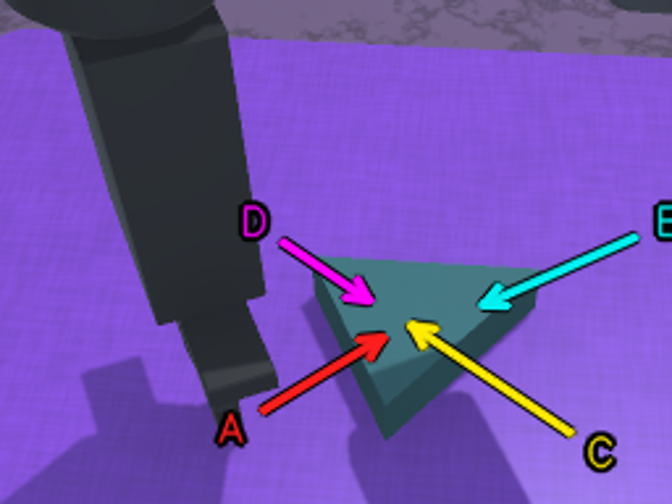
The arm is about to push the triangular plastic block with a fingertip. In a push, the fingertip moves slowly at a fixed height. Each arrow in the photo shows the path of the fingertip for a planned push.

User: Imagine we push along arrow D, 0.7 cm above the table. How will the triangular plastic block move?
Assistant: It slides, and turns counterclockwise by about 25° (seen from above).
